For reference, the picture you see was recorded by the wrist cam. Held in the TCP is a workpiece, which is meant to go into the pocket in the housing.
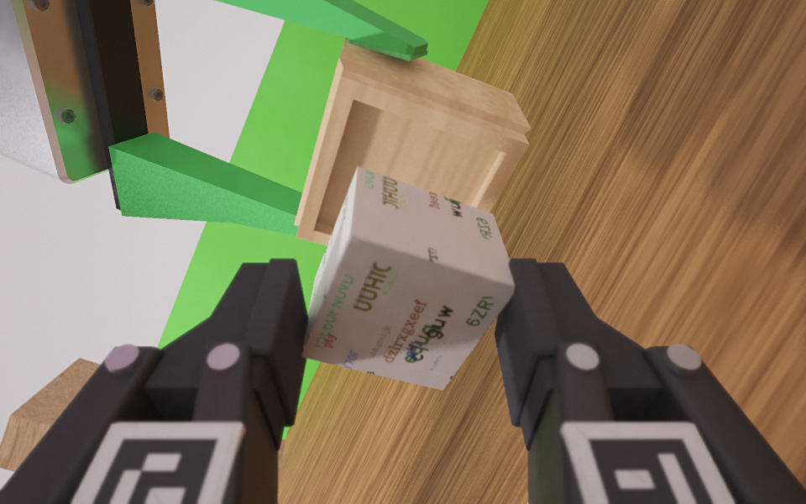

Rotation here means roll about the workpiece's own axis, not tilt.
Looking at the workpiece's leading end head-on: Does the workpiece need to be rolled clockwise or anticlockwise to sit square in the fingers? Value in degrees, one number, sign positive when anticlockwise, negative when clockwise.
-22

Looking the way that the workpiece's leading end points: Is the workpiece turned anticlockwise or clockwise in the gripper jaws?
Clockwise

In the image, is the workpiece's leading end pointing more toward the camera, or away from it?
Away

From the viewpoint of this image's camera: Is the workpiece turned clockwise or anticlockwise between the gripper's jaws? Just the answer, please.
Clockwise

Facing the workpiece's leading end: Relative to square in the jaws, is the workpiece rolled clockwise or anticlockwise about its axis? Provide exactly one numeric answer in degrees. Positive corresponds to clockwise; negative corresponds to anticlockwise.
-22
